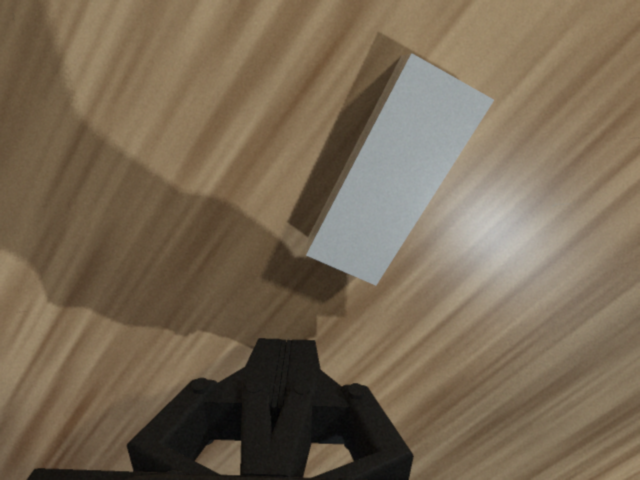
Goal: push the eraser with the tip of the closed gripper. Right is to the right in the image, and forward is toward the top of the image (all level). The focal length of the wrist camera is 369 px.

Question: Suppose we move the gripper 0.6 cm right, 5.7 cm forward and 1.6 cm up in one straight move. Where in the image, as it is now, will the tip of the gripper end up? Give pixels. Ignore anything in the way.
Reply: (294, 222)

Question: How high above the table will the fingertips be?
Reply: 2.5 cm

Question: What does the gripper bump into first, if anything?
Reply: Nothing

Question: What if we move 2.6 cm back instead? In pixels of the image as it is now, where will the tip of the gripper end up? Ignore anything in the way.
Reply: (289, 410)
